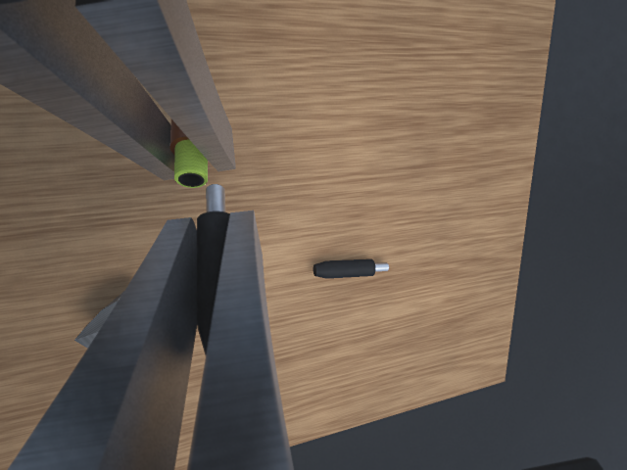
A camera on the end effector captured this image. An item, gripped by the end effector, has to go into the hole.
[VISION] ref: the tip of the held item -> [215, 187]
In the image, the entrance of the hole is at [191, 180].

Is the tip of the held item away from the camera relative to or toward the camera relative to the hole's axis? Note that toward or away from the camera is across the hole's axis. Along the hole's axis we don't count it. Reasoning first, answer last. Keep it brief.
Tip at [215, 187], hole at [191, 180]
Gap along the axis ≈ 6.6 mm
Pushed straight in, it lands at [214, 169]
Its miss has a component of 12.0 px toward the camera
Scale that way ≈ 1.82 px/mm
Offset = 12.0 / 1.82 = 6.6 mm
=> toward
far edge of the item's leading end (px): [215, 190]
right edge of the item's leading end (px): [221, 187]
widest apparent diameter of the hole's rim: 20 px
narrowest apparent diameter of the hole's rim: 10 px
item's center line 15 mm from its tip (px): [216, 232]
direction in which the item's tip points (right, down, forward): [-0.14, -0.91, 0.39]
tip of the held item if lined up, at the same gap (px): [191, 197]
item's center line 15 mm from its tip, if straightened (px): [216, 232]
